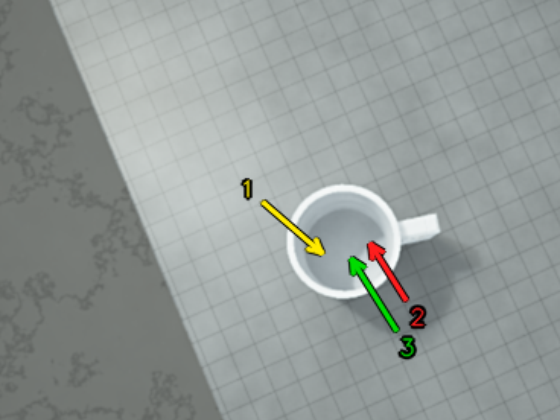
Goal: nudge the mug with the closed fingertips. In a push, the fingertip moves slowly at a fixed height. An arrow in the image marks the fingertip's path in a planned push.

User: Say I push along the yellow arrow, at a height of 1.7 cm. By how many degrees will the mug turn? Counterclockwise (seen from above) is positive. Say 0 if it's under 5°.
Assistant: 16
